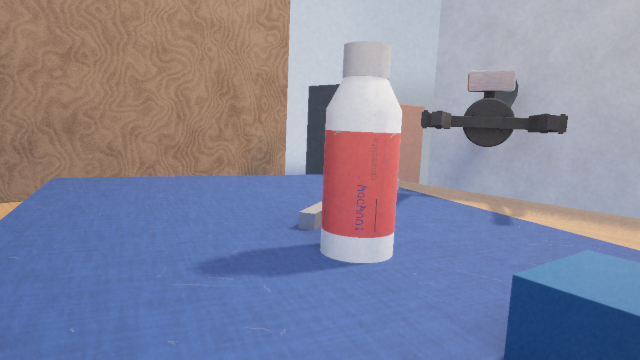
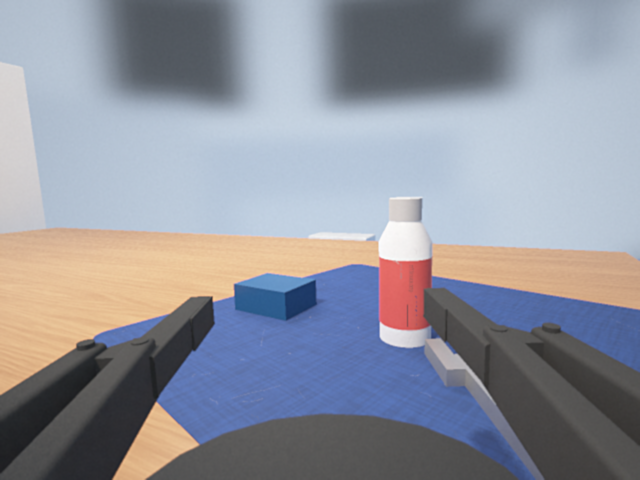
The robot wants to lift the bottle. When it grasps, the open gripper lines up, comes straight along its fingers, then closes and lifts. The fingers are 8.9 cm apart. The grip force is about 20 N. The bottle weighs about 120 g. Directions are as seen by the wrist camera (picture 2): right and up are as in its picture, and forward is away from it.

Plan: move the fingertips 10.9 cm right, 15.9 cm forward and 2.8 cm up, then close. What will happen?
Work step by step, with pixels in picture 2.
Open fingertips: (394, 241) and (497, 237)
Their height above the table: 8.9 cm
Way in: a finger hits the bottle at (397, 245).
Answer: A finger hits the bottle on the way in.

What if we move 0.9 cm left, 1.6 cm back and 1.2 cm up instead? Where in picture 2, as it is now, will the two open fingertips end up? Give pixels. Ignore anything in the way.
(178, 287) and (412, 279)

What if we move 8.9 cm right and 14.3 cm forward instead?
(374, 276) and (483, 272)

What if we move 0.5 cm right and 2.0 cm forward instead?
(235, 301) and (421, 295)

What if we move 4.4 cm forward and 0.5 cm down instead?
(237, 303) and (400, 298)

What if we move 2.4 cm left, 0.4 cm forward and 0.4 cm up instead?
(160, 299) and (364, 292)

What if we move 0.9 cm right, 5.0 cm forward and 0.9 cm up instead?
(254, 276) and (413, 271)
